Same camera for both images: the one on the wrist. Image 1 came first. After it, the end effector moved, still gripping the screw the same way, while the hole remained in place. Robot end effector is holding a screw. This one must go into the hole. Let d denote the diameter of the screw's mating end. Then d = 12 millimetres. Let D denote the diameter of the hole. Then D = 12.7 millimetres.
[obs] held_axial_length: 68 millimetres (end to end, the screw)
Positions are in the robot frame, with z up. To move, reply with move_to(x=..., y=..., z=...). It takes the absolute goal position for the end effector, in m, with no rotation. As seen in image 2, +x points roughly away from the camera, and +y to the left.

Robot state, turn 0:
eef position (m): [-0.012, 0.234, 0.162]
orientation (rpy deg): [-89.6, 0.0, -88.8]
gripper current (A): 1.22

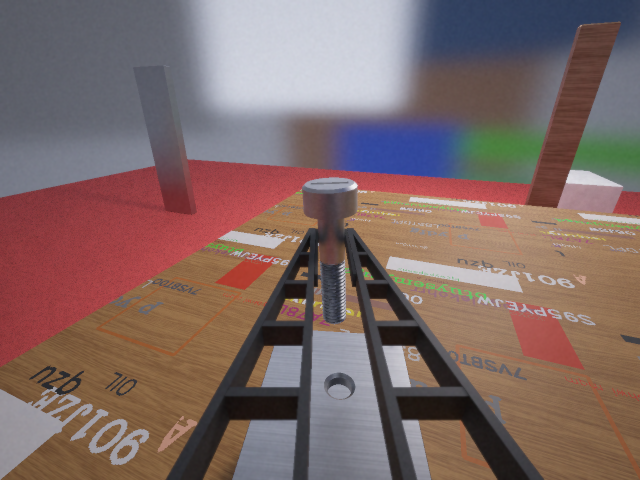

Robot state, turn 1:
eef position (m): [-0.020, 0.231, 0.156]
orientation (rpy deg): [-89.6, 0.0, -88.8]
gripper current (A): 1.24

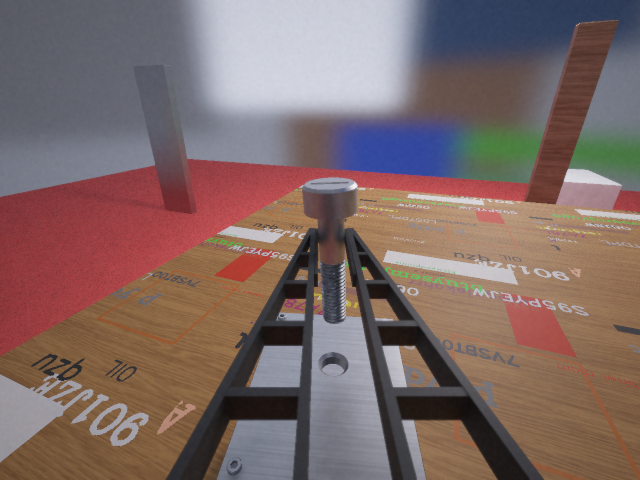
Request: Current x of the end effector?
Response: -0.020

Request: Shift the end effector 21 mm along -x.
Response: move_to(x=-0.041, y=0.231, z=0.156)

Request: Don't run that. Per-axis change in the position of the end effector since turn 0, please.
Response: [-0.008, -0.003, -0.006]
